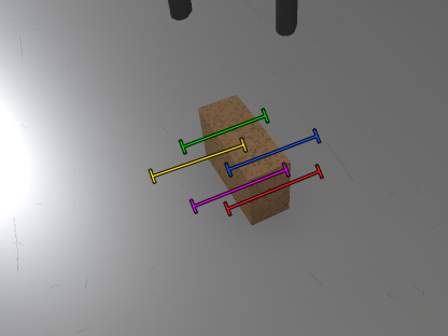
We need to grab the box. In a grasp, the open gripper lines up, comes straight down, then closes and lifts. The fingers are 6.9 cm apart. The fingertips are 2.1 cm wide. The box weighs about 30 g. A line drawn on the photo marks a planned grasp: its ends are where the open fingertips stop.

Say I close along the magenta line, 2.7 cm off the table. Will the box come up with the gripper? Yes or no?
Yes
